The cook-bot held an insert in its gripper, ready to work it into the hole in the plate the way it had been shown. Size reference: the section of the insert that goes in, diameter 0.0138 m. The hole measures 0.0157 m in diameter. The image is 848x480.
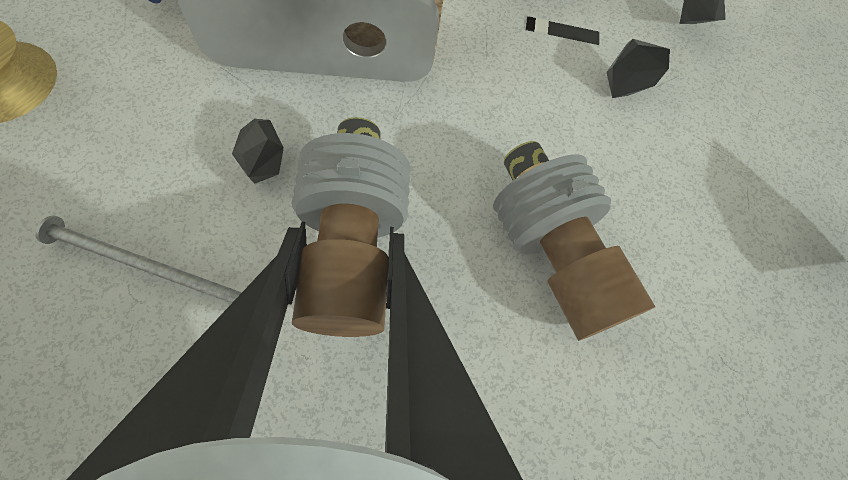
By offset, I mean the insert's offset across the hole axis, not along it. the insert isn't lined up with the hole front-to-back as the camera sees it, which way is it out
forward, toward the camera
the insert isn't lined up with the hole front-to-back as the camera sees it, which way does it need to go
back, away from the camera
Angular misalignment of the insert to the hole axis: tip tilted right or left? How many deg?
right, 1 deg
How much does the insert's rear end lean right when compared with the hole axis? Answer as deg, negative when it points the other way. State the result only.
-1
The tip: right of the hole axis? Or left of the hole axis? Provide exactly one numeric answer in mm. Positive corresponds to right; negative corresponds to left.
1.1
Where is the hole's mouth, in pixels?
[364, 40]
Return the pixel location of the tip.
[359, 130]
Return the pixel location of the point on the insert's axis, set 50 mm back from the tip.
[343, 277]
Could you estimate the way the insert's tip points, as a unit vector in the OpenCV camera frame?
[0.03, -0.91, 0.41]
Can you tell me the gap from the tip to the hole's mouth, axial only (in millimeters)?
42.1 mm
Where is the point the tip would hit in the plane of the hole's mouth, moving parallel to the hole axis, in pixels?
[368, 34]
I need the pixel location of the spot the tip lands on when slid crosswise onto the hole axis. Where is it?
[355, 135]
